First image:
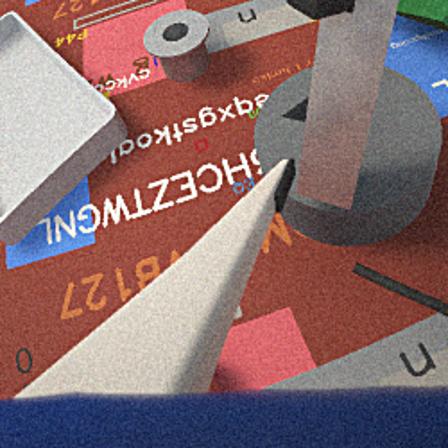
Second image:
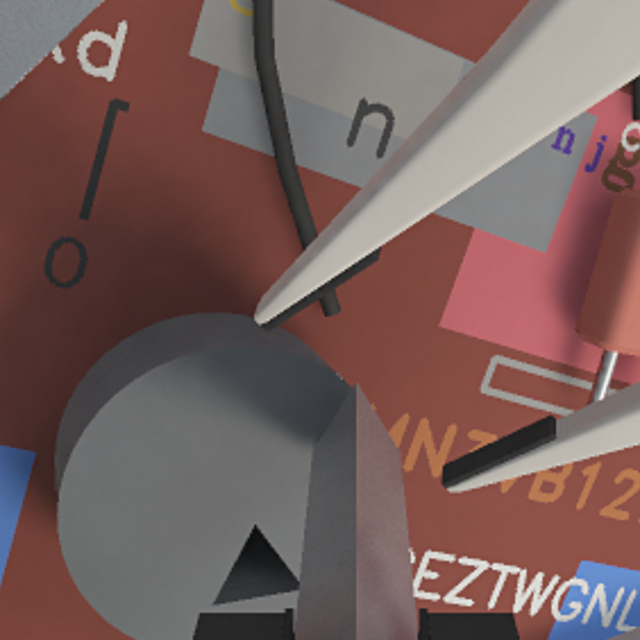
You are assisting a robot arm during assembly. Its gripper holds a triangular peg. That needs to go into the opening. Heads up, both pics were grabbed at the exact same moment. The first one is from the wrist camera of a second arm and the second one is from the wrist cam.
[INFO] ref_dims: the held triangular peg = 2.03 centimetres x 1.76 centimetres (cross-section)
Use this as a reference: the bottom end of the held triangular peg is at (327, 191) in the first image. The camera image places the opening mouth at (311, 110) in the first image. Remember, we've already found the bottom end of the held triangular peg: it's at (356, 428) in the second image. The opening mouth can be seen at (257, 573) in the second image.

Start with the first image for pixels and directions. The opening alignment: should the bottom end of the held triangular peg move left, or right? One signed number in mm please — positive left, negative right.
+2.4
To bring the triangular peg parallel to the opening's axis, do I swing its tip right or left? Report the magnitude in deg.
12 degrees right
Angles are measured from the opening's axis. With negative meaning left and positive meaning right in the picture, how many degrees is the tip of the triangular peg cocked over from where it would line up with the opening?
-12°
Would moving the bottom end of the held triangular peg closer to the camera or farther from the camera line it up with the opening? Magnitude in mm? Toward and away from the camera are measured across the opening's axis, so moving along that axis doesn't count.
42.9 mm farther
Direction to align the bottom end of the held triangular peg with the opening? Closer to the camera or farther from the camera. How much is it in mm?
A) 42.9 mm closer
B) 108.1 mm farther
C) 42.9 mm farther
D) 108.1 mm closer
C
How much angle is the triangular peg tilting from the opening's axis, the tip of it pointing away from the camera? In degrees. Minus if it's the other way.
-14
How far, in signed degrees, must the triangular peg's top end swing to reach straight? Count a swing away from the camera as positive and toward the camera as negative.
-14°
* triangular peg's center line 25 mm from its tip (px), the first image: (337, 139)
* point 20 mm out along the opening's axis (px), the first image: (307, 78)
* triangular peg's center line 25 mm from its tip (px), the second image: (356, 479)
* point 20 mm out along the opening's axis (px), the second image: (277, 616)
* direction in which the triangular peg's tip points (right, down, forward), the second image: [0.00, -0.41, 0.91]
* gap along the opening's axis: 4.7 mm
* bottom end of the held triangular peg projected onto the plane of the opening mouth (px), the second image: (350, 422)
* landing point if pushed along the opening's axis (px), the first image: (328, 197)
